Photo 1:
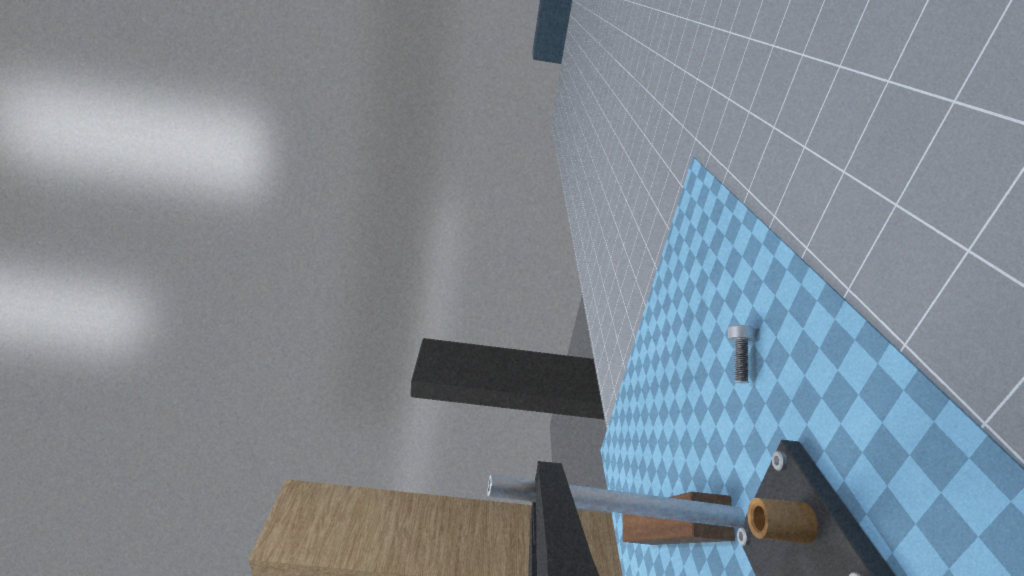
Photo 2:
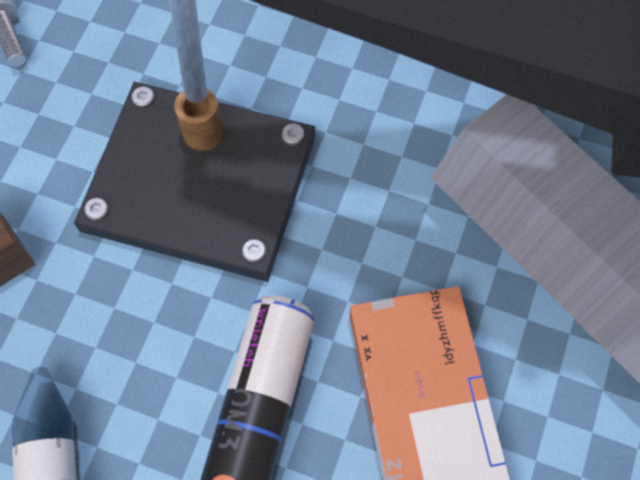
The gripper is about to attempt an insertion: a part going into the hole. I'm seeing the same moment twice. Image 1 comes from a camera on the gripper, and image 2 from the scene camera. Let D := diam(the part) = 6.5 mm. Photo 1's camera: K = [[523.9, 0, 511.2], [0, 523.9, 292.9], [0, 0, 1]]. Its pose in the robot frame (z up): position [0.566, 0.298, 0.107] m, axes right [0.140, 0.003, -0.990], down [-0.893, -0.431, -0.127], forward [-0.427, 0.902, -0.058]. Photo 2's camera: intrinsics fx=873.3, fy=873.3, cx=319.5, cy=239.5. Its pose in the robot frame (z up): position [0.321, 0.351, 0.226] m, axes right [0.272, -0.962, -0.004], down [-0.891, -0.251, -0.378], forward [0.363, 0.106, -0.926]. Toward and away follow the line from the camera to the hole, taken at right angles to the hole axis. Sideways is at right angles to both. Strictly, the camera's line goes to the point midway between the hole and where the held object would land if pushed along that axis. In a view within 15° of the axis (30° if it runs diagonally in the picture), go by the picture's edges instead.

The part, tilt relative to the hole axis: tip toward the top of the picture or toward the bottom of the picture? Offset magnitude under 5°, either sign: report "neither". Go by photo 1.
neither
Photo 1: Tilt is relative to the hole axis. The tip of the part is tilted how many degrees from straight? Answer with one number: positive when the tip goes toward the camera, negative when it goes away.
-4°
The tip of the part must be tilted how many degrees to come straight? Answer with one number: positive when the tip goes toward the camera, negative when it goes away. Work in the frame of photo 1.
+4°
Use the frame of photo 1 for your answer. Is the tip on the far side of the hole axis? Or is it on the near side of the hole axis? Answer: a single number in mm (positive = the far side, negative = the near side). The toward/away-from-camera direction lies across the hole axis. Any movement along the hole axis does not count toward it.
-0.6
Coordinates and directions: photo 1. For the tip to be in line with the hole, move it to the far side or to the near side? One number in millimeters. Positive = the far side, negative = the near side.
0.6
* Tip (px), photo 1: (739, 517)
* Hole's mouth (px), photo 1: (757, 517)
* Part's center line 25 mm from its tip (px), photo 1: (667, 508)
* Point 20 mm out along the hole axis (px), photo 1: (698, 511)
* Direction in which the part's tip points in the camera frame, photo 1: [0.98, 0.17, 0.11]
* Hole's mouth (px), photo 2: (196, 104)
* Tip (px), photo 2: (195, 92)
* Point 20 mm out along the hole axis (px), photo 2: (185, 65)
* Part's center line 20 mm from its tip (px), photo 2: (189, 48)
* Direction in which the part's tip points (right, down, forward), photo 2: [-0.05, 0.42, 0.90]
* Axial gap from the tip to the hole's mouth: 6.5 mm
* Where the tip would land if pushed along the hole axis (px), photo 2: (198, 104)
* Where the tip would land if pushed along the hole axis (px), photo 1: (758, 519)
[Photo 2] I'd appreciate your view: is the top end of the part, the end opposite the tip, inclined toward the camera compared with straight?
No
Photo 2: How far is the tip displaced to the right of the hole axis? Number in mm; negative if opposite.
0.7
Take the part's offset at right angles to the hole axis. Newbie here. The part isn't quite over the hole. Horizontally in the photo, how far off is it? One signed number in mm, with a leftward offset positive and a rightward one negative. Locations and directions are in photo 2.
-0.7 mm
